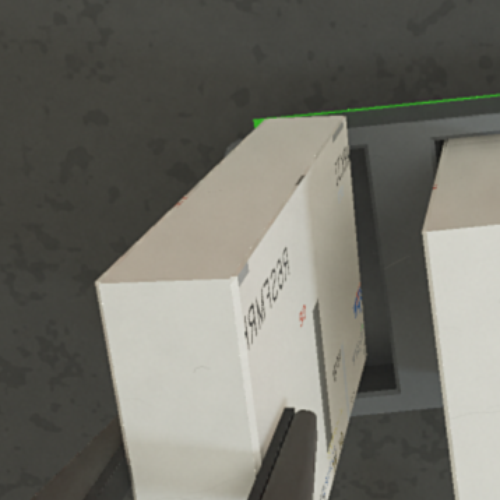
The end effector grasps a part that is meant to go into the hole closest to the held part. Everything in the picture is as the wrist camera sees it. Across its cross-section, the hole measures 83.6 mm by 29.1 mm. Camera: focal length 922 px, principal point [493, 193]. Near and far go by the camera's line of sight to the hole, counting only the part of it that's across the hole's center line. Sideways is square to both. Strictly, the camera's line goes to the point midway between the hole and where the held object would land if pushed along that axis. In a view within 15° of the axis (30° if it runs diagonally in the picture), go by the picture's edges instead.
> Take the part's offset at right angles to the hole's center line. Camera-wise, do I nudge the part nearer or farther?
farther

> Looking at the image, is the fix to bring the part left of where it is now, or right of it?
The fix is to bring it right.

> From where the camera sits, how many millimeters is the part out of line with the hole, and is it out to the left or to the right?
10.8 mm, to the left

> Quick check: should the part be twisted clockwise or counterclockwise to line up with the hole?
counterclockwise

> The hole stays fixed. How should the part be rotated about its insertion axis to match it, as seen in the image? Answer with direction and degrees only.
counterclockwise 3.6 degrees

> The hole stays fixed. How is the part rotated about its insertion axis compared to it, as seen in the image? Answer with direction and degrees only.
clockwise 3.6 degrees

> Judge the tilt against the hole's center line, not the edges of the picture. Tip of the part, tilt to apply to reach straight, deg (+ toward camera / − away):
-4.0°

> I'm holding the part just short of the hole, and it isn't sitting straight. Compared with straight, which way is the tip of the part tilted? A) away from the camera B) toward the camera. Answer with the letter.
B

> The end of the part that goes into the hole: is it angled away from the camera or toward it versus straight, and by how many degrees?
Toward the camera, 4.0°

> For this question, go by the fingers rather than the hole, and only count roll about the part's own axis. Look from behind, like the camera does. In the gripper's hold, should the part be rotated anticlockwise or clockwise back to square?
It should be rotated clockwise by 4.2 degrees.

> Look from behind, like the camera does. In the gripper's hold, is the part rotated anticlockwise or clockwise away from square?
It's rotated anticlockwise by 4.2 degrees.

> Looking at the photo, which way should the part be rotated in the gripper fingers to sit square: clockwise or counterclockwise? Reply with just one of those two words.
clockwise
